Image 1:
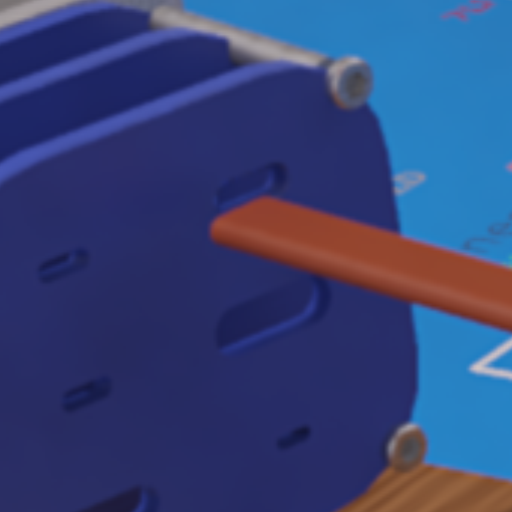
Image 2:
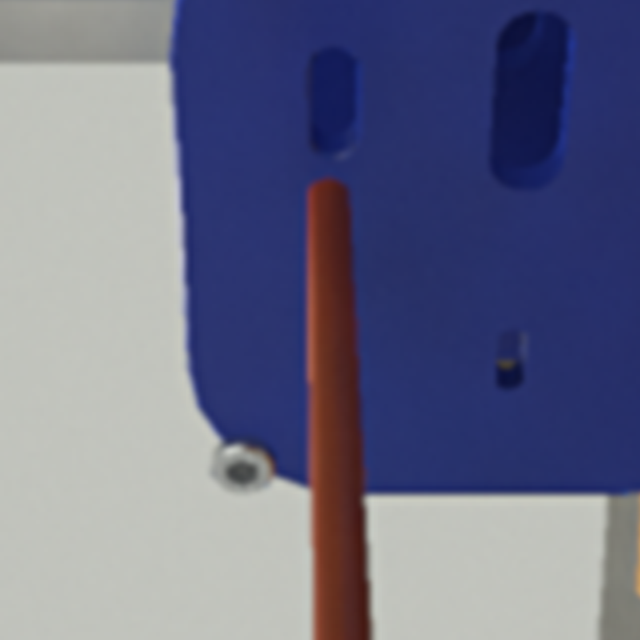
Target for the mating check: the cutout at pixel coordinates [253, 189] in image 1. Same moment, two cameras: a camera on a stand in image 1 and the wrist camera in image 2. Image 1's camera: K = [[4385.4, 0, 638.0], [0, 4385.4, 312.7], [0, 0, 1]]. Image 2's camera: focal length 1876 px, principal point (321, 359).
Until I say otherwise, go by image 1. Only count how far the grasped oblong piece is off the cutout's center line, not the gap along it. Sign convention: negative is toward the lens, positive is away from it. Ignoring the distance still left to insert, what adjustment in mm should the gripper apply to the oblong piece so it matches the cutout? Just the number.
7

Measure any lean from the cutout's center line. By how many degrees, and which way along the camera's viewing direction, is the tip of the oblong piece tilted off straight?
5° toward the camera

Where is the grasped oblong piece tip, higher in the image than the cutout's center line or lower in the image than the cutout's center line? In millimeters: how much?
lower, 4 mm

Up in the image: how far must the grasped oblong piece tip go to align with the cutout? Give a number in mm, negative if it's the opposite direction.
4

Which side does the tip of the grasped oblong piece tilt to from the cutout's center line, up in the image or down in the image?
down

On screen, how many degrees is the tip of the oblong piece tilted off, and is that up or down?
3°, down
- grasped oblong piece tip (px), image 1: (242, 220)
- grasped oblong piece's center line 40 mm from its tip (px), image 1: (458, 284)
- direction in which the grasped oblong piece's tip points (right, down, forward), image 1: [-0.71, -0.21, 0.67]
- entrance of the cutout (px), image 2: (334, 104)
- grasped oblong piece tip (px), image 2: (328, 232)
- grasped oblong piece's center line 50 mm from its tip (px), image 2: (340, 592)
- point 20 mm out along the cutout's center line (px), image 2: (336, 227)
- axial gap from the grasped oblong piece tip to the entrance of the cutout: 9 mm
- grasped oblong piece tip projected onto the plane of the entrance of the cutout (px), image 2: (328, 178)
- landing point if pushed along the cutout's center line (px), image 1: (202, 205)

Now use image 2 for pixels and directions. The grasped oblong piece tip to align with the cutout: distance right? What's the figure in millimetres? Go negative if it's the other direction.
1

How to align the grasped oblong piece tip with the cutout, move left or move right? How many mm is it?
right, 1 mm

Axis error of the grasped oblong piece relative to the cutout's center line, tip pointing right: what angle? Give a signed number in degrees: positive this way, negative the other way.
-1
